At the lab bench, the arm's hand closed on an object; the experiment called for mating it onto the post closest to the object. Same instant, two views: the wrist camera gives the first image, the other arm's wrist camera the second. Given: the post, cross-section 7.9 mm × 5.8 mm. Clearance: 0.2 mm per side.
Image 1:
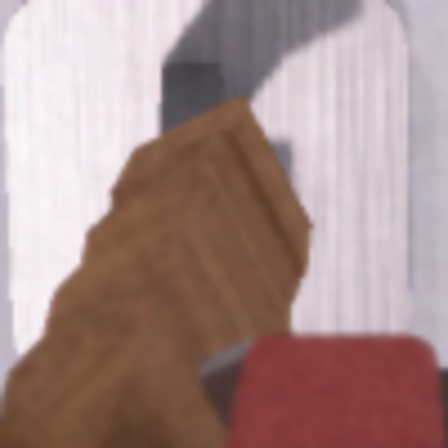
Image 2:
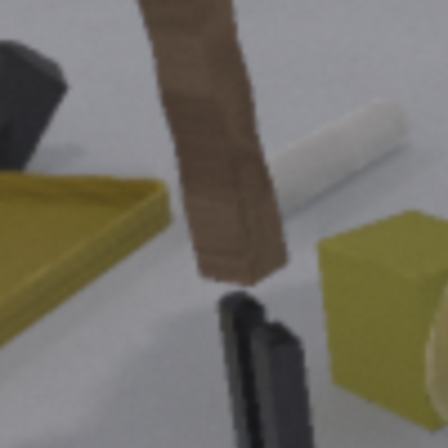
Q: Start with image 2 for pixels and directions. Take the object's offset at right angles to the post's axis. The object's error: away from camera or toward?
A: Away from the camera.
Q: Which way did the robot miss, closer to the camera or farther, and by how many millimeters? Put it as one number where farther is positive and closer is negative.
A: +2 mm
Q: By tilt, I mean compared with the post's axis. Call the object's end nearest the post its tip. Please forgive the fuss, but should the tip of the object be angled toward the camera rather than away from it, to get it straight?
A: Yes
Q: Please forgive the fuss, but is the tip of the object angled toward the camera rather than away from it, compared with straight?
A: No
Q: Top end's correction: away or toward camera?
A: away
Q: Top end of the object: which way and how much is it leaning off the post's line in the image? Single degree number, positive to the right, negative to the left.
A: -5°
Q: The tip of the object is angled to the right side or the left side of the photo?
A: It is angled to the right side.
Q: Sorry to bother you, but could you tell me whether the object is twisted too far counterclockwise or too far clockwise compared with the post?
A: Counterclockwise
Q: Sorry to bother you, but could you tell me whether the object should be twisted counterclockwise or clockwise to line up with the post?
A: Clockwise
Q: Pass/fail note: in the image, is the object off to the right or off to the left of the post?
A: Off to the right
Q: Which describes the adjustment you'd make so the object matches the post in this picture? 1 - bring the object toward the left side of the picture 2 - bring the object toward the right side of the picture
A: 1
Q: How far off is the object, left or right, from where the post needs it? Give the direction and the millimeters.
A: 1 mm right
